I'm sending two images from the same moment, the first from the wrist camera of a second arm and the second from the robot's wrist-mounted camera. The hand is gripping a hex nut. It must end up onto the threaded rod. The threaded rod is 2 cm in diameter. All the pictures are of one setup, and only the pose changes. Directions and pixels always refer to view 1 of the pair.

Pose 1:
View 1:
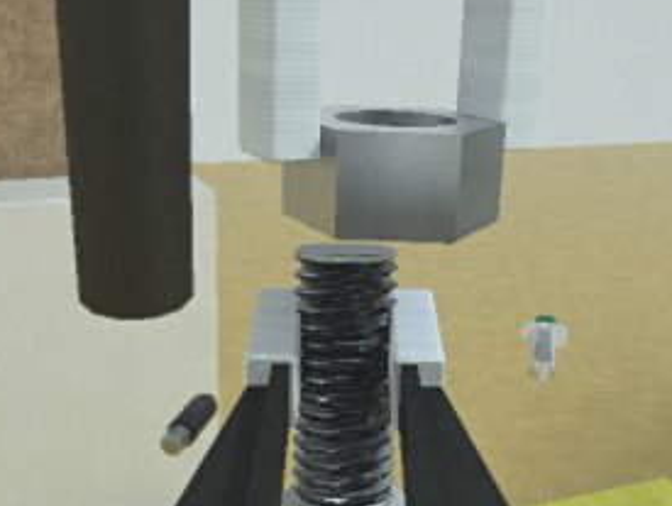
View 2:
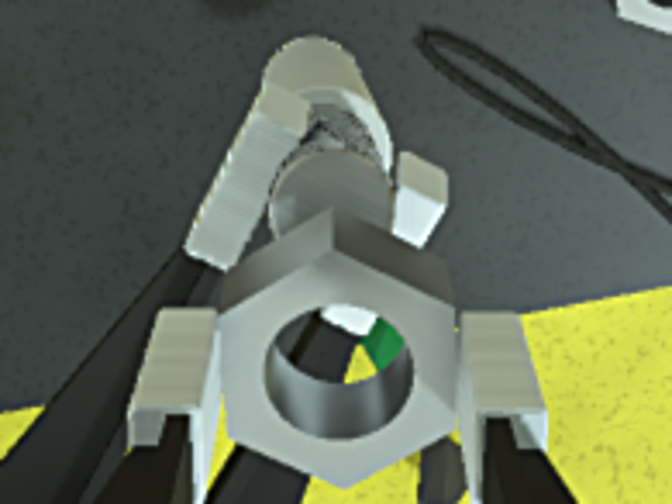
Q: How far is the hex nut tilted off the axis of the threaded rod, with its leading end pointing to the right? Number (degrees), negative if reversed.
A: -1
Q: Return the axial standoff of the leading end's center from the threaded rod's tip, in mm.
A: 6.9 mm

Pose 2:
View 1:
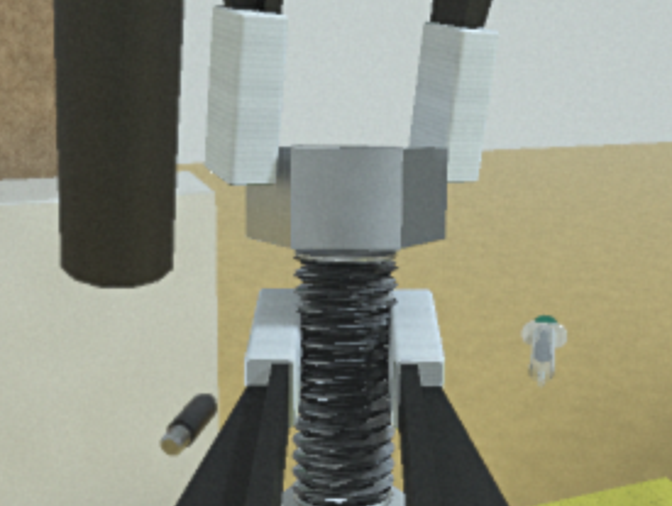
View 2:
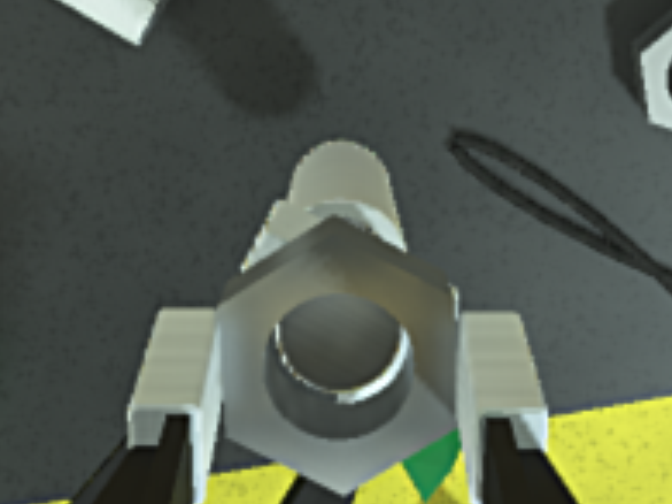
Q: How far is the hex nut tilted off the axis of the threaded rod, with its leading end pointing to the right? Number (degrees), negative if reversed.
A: 0
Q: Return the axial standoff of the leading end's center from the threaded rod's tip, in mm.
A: 1.7 mm
